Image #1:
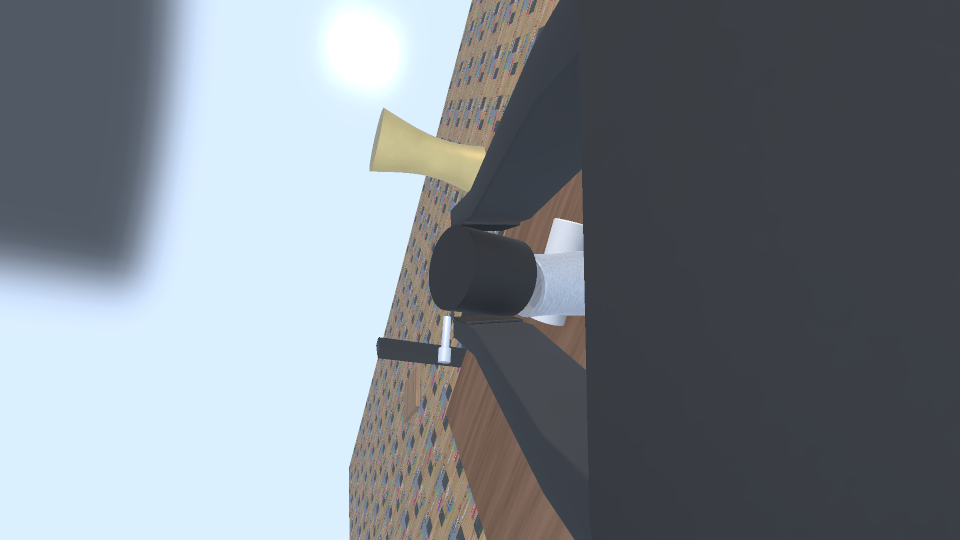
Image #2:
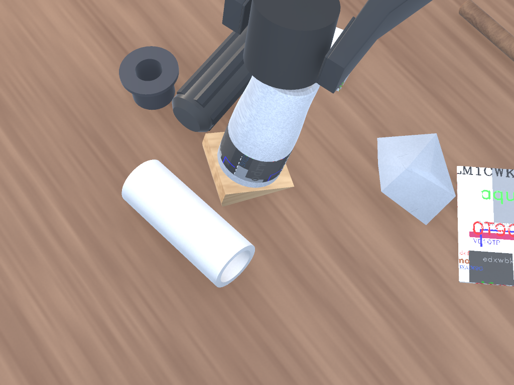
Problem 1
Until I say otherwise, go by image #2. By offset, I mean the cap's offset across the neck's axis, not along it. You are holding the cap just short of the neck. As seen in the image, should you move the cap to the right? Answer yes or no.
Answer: Yes
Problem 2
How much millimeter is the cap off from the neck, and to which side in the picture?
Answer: 3.5 mm to the left
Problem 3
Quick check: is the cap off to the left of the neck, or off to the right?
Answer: It's off to the left.
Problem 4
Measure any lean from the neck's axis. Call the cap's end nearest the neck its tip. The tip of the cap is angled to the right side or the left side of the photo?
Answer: It is angled to the right side.
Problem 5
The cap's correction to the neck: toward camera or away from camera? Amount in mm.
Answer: Away from camera, 1.5 mm.
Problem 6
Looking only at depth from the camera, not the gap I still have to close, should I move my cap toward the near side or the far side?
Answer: Toward the far side.
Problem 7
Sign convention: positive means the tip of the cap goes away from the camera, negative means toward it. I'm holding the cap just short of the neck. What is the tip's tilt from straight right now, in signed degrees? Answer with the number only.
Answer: -2
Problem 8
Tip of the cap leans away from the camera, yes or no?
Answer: No
